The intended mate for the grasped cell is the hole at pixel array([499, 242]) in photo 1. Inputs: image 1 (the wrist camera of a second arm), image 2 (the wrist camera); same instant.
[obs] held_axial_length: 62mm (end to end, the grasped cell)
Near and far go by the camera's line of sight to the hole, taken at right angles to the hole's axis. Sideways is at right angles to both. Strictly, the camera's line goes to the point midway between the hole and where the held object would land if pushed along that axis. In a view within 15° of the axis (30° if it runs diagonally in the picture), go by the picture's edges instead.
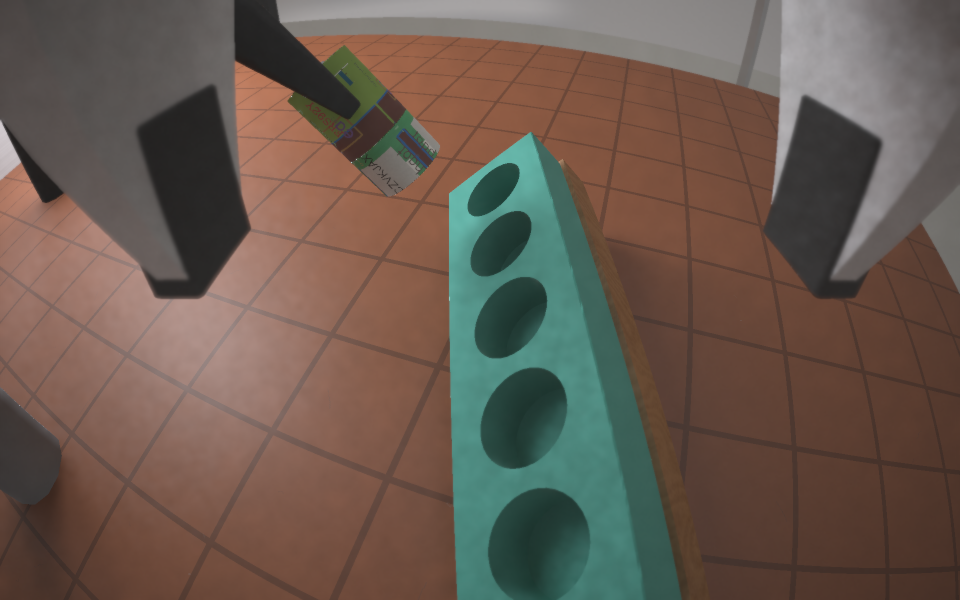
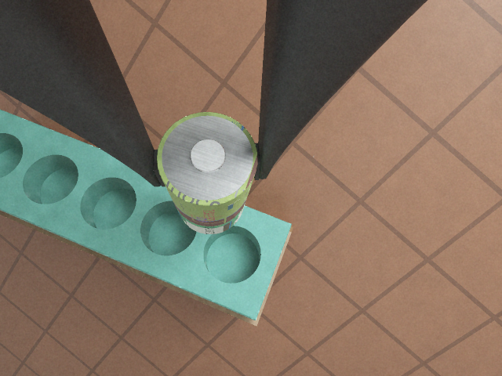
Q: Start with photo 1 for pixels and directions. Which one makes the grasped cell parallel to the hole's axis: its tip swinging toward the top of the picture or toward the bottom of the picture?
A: Up
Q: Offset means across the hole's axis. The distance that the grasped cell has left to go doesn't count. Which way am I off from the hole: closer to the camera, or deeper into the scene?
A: Deeper into the scene.
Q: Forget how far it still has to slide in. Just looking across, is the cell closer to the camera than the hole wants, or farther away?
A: farther away
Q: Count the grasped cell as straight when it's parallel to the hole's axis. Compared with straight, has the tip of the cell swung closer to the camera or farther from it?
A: closer
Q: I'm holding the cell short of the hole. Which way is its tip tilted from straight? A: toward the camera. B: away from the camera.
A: A
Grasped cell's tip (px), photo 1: (412, 169)
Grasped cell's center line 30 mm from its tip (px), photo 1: (365, 122)
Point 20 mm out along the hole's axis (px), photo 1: (468, 215)
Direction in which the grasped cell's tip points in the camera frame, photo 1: [0.61, 0.58, 0.53]
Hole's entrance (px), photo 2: (168, 227)
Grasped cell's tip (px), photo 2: (210, 201)
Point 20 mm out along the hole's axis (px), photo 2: (161, 218)
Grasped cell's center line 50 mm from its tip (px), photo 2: (208, 167)
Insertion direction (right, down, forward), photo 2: [-0.02, 0.36, 0.93]
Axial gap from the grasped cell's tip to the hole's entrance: 0.042 m
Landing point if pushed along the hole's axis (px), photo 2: (216, 223)
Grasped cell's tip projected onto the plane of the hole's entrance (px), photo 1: (474, 222)
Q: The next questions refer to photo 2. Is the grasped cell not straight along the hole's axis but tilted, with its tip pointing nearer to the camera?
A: No
